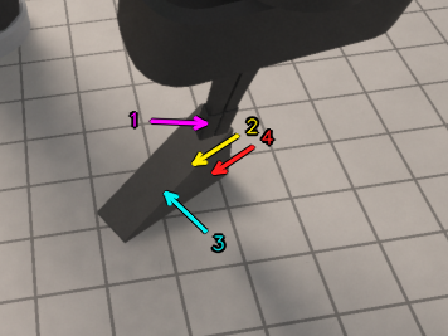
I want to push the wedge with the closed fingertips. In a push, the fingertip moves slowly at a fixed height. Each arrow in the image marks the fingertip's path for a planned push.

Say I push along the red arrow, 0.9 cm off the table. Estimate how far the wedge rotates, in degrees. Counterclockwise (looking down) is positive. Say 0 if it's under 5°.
-14
